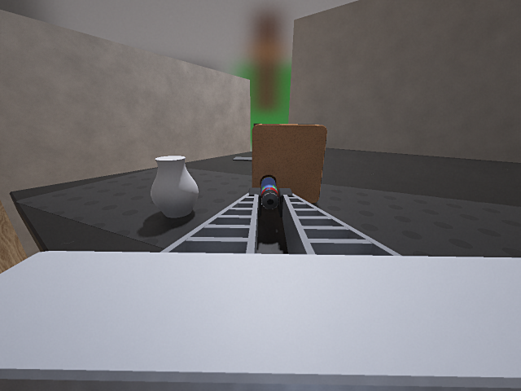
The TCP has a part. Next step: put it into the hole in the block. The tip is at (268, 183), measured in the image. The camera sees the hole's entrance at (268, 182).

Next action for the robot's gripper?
It's lined up and straight, so push it straight in.
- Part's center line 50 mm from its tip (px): (270, 201)
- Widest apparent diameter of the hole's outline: 15 px
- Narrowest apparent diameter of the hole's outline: 15 px
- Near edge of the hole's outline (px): (267, 175)
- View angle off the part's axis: 17 degrees
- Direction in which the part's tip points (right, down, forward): [0.01, -0.34, 0.94]
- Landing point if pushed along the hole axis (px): (268, 183)
